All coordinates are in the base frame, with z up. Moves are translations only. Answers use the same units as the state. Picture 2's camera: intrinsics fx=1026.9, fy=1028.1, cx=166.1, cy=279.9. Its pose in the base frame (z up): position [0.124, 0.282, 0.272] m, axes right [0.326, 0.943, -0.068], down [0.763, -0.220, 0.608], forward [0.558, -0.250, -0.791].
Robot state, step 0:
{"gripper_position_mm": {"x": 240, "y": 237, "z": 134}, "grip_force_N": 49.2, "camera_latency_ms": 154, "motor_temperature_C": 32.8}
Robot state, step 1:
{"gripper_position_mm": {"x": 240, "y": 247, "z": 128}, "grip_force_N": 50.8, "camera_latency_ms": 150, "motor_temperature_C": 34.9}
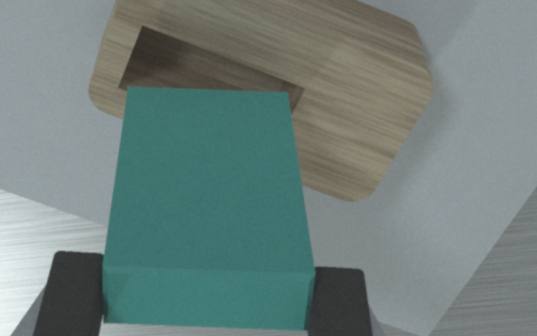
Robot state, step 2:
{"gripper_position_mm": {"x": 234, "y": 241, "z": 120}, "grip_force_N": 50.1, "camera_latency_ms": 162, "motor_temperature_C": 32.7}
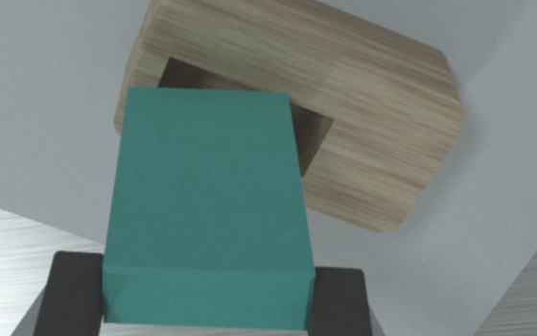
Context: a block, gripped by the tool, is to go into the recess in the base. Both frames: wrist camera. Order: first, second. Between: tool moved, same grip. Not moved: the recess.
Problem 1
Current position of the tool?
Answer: {"x": 234, "y": 241, "z": 120}
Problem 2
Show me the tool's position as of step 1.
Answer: {"x": 240, "y": 247, "z": 128}
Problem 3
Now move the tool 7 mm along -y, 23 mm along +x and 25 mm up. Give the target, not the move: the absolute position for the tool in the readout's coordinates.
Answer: {"x": 257, "y": 234, "z": 145}
